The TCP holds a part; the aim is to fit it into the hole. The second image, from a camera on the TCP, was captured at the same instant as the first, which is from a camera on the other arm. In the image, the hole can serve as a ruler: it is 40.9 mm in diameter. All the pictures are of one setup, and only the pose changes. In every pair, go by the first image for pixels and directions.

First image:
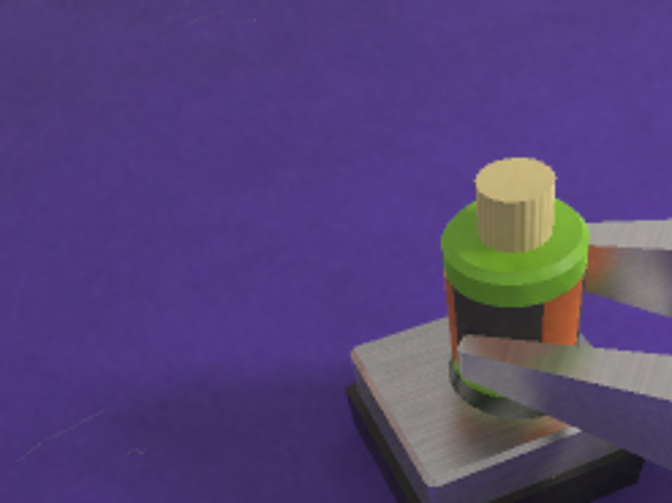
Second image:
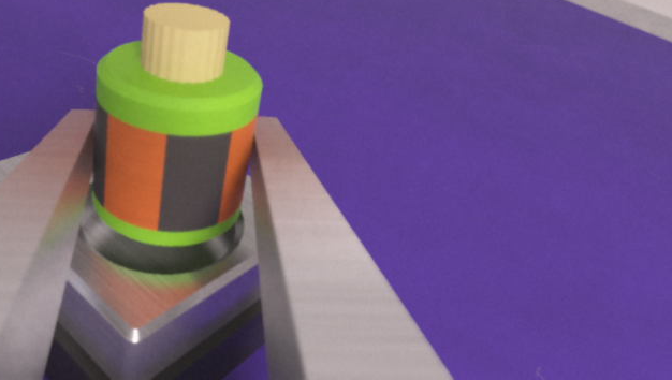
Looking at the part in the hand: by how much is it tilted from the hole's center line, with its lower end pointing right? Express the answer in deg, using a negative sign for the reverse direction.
1.8

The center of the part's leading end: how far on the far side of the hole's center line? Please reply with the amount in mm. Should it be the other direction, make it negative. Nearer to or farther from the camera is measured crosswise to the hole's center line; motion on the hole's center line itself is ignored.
1.8

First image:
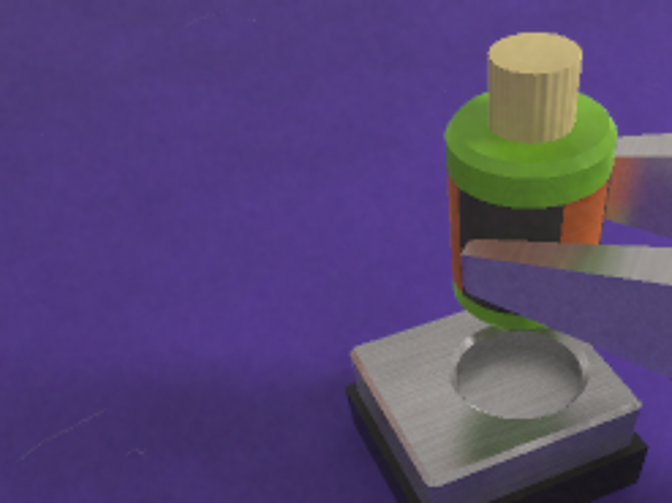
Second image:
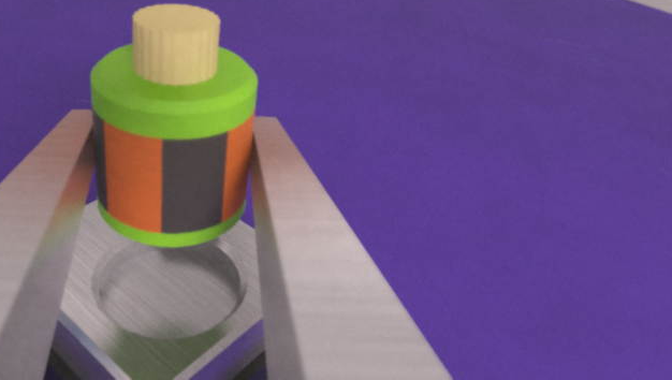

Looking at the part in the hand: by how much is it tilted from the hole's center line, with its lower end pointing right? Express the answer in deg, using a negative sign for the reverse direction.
0.0

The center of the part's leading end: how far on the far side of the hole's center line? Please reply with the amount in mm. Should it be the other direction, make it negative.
0.0

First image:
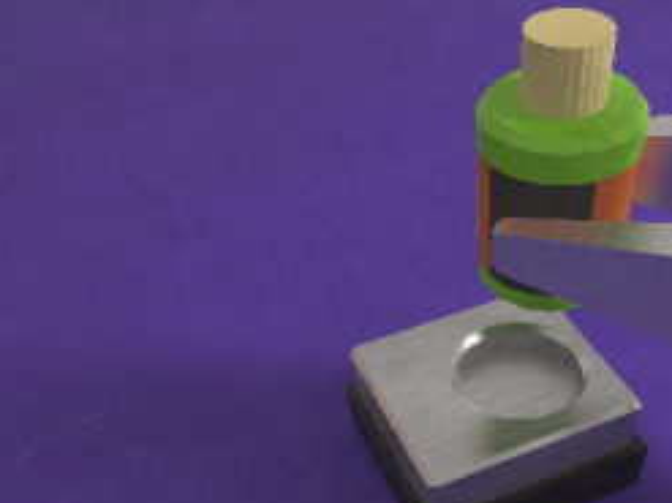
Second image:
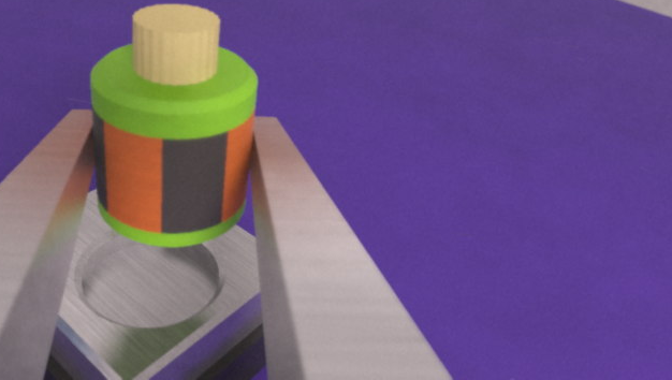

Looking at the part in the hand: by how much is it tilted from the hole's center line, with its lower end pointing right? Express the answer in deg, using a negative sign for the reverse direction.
0.0

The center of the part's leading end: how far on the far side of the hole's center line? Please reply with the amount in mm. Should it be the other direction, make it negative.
4.5

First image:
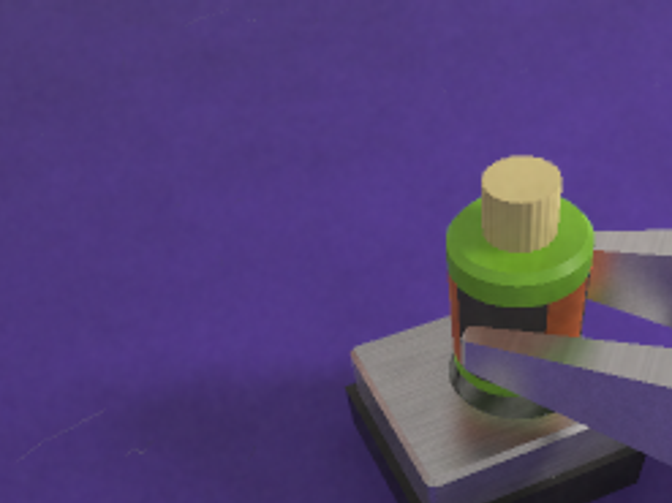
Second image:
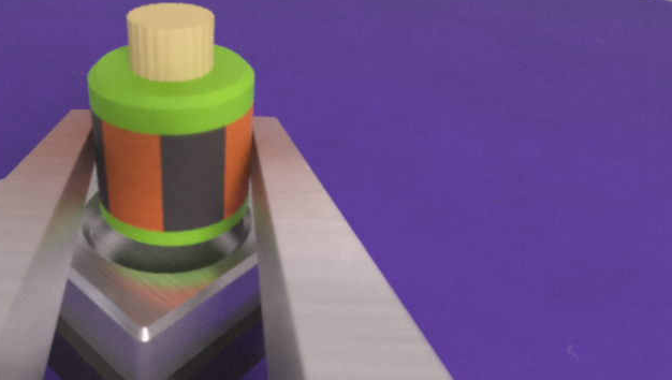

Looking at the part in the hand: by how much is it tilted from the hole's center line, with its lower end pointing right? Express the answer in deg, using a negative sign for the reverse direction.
0.5

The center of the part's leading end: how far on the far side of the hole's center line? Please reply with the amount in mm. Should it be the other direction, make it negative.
2.2
